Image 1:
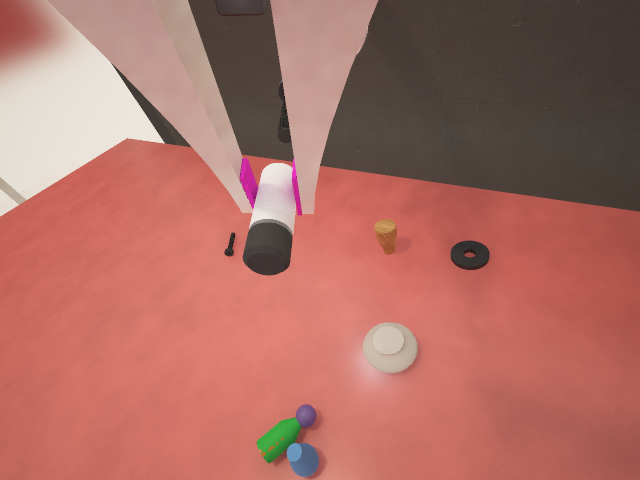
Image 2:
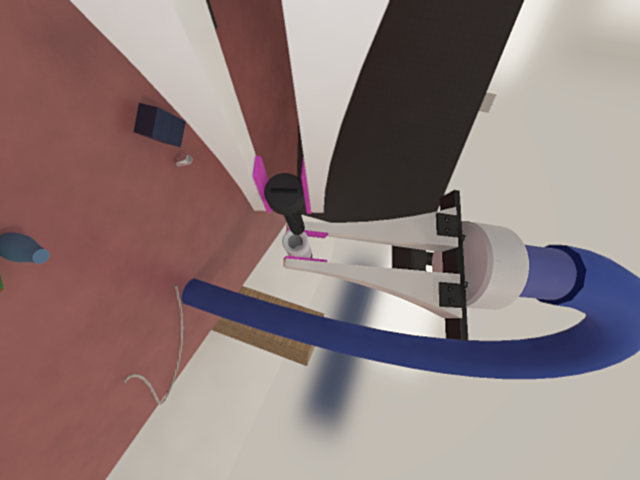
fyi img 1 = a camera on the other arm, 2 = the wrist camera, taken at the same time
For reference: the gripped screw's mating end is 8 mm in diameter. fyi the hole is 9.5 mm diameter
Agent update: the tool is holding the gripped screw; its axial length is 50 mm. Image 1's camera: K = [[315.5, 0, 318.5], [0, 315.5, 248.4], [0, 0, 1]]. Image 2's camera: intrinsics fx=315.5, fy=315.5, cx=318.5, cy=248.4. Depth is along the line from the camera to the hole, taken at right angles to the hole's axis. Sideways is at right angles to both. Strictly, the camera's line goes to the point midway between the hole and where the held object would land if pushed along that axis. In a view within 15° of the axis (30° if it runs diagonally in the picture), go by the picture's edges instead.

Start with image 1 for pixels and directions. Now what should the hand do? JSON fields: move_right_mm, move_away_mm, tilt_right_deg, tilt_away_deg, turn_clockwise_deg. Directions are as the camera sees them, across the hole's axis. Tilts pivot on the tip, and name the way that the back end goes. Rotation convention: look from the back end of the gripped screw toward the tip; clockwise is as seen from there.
{"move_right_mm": 0.8, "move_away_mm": 4.3, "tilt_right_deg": 1, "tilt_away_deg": 0, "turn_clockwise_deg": 0}
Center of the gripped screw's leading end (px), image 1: (285, 136)
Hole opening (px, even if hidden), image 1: (280, 178)
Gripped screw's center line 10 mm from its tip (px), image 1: (287, 125)
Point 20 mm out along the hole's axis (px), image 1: (284, 151)
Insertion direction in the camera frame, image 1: [-0.03, 0.77, -0.64]
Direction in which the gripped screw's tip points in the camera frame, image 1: [-0.01, 0.77, -0.63]
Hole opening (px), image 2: (295, 240)
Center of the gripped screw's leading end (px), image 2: (297, 228)
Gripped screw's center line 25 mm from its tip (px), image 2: (292, 212)
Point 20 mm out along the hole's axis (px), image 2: (290, 231)
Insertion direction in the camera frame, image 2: [0.04, 0.23, 0.97]
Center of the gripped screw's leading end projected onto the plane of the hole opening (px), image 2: (302, 240)
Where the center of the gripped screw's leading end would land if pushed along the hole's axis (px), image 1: (279, 170)
